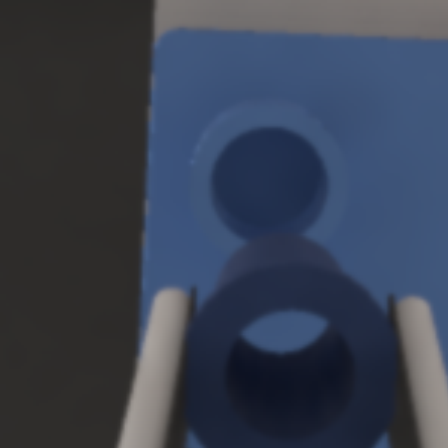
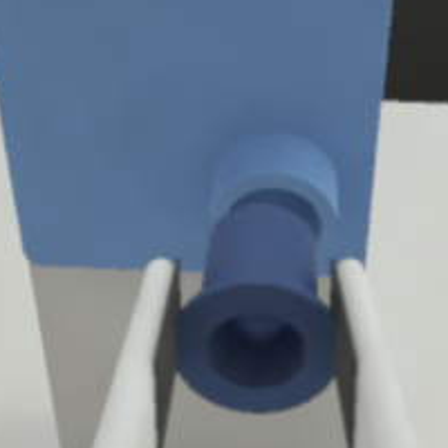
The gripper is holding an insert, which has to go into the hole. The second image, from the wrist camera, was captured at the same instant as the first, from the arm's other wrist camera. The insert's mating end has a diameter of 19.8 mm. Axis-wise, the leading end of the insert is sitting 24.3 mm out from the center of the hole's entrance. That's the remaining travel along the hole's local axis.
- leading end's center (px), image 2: (261, 250)
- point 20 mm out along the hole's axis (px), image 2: (269, 288)
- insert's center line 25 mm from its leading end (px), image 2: (256, 340)
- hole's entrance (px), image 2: (273, 228)
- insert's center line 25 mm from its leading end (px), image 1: (289, 366)
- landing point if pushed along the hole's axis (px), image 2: (267, 178)
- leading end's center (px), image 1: (281, 299)
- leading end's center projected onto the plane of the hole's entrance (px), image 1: (274, 258)

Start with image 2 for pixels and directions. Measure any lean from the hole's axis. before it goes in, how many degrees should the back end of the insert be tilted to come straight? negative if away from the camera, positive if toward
-2°
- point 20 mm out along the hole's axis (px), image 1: (274, 209)
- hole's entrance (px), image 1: (269, 186)

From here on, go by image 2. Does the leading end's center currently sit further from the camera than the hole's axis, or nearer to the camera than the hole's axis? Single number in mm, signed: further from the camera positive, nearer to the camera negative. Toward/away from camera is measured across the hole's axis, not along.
-12

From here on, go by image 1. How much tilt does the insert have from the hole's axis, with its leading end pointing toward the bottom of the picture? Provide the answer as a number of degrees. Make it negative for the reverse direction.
-2

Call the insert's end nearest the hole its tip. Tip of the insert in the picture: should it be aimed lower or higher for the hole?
lower
